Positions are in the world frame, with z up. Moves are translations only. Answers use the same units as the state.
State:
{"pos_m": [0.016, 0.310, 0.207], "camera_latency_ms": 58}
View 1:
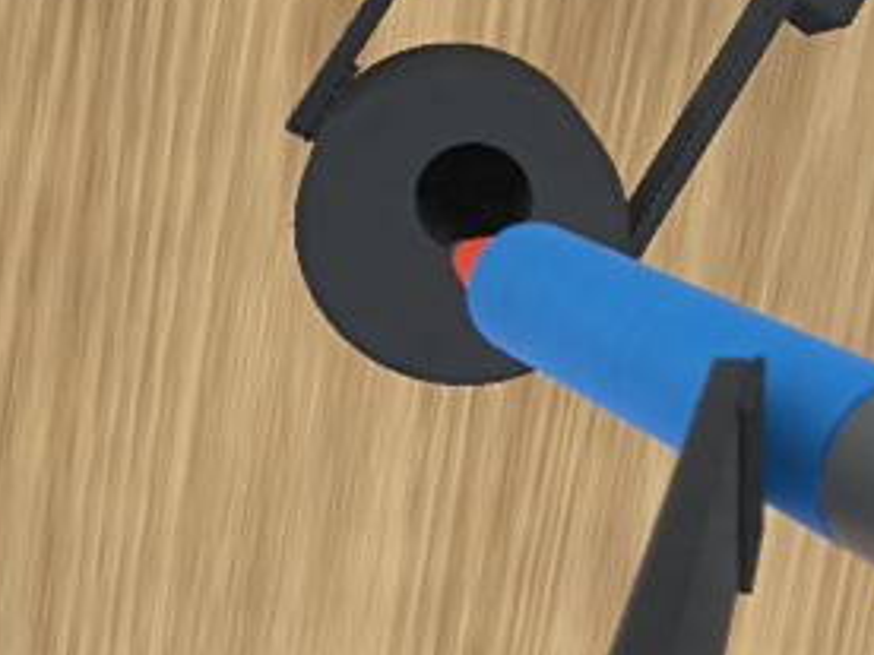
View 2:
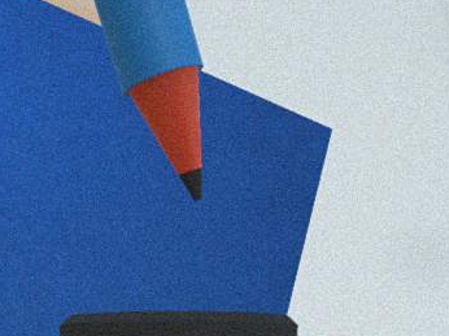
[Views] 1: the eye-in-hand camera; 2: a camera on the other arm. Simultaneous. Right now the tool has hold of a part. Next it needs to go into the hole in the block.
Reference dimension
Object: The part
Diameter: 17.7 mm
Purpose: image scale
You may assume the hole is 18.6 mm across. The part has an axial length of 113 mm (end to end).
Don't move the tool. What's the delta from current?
[0.000, 0.000, 0.000]
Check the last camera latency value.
58 ms
